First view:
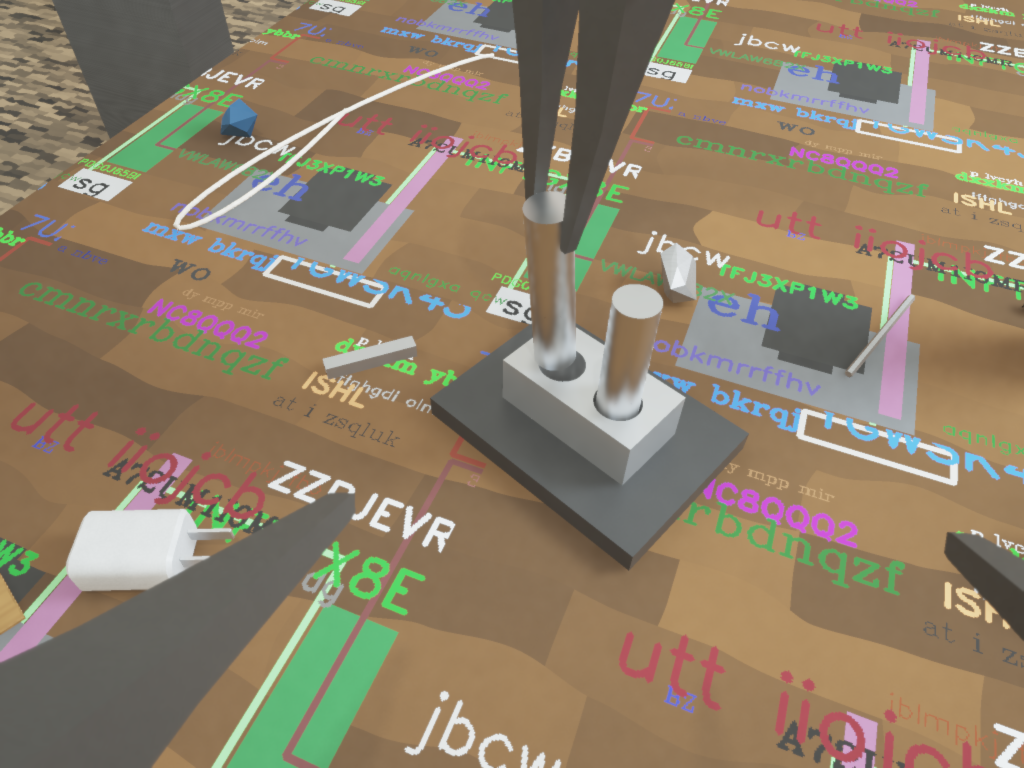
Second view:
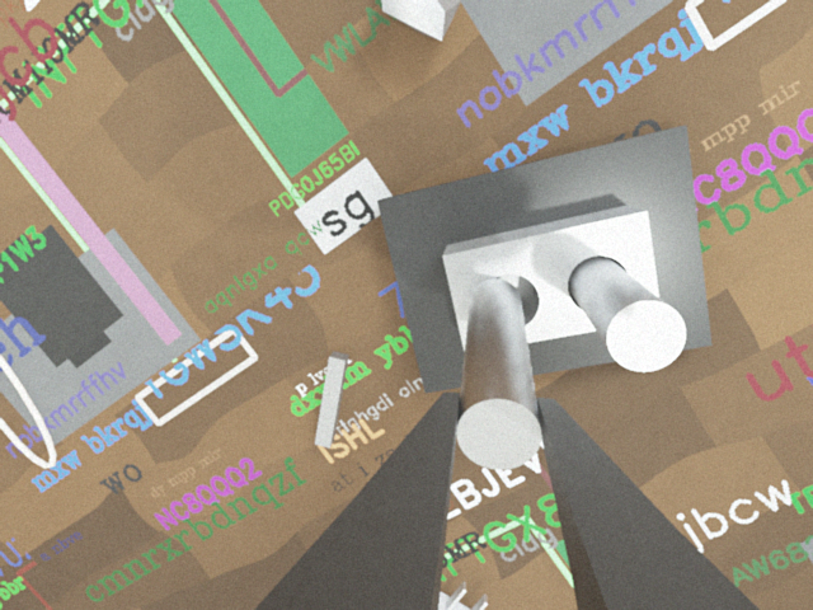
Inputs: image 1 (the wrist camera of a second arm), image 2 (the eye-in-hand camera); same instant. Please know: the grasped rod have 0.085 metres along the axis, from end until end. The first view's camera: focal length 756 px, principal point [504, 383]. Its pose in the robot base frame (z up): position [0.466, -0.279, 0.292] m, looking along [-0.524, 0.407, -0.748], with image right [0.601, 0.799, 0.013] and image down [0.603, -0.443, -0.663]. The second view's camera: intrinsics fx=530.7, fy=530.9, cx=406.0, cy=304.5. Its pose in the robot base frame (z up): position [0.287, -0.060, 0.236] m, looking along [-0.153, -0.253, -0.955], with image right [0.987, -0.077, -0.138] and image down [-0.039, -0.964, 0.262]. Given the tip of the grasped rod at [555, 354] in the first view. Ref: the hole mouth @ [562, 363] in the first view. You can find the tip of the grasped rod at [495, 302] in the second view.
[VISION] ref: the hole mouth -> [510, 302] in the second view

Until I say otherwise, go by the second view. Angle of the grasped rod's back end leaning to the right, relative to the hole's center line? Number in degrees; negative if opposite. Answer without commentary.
-1

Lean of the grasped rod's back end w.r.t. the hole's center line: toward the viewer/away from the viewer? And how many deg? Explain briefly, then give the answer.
If it were straight, the grasped rod would be seen about 15° from end-on
It's seen about 21° from end-on
Its back end leans 21 - 15 = 6° away from the viewer, so its leading end points toward the viewer
Final answer: away, 6°

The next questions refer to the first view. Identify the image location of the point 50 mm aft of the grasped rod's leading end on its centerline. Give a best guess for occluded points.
[551, 275]

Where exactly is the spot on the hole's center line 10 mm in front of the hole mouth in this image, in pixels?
[563, 348]

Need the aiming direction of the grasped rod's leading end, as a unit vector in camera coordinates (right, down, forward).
[0.08, 0.62, 0.78]

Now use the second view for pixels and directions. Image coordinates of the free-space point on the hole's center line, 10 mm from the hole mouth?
[511, 309]

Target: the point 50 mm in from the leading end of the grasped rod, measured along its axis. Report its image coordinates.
[496, 364]

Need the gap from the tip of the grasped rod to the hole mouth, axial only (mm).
1.2 mm

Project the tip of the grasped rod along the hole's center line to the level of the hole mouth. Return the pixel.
[494, 302]

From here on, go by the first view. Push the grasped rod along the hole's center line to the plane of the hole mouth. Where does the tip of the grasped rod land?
[554, 356]

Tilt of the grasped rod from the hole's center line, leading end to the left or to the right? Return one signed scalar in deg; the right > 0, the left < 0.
+5
